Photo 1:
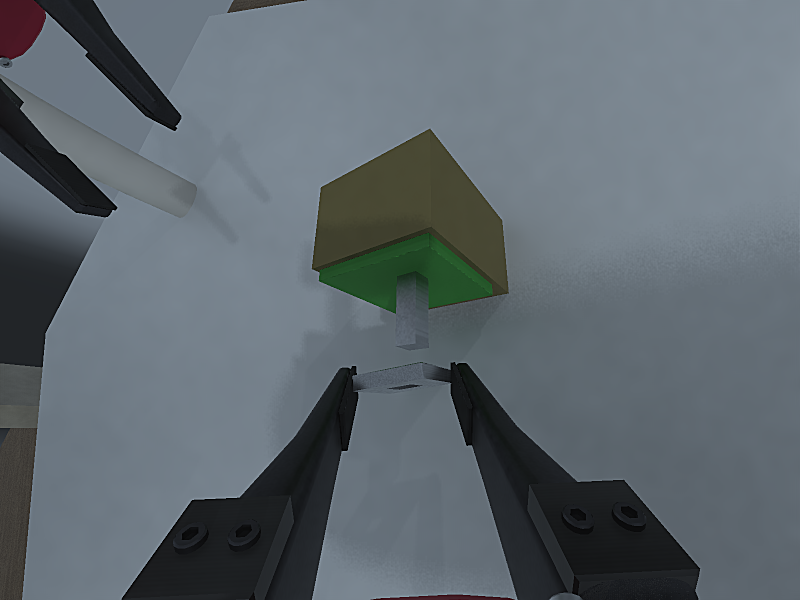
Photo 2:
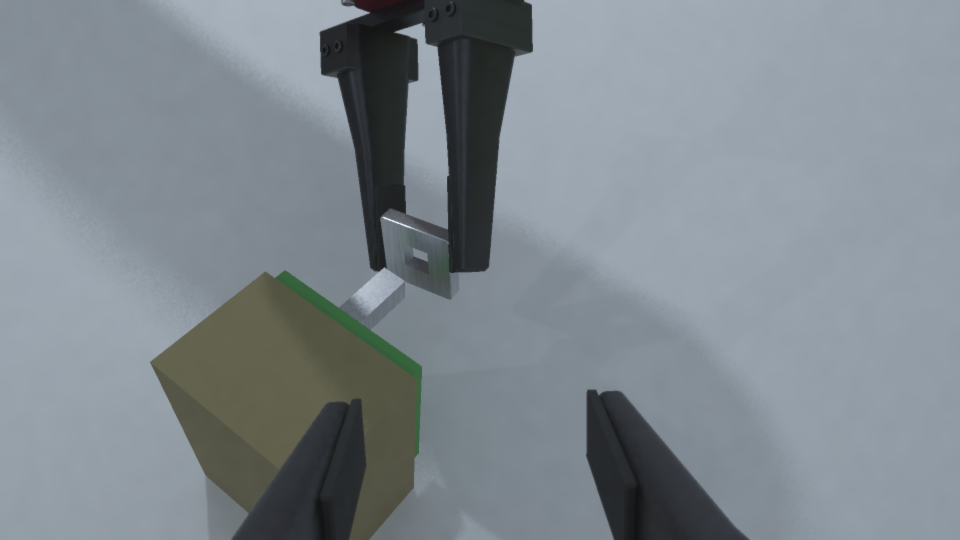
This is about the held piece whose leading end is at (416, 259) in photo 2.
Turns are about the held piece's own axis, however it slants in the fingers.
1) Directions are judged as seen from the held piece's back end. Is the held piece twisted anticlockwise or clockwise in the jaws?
Anticlockwise
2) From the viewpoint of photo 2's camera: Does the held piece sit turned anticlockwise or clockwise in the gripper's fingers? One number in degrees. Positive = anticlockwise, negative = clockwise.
-27
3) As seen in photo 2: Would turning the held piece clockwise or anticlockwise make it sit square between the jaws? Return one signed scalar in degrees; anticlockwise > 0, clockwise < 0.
+27
